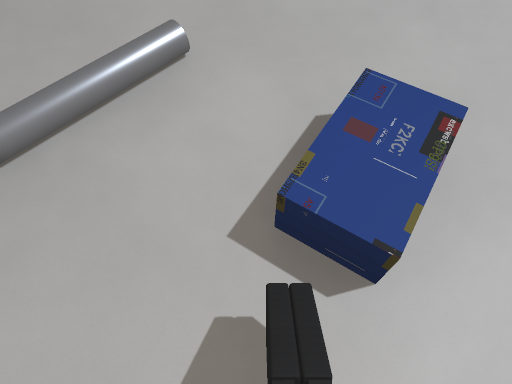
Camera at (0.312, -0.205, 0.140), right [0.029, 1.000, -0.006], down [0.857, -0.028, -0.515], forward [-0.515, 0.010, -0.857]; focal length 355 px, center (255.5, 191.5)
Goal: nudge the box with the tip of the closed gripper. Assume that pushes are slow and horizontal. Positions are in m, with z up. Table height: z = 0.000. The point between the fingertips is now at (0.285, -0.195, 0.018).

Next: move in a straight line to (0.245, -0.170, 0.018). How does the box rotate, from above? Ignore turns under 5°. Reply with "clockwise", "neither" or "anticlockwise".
neither

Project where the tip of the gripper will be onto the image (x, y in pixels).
(343, 202)
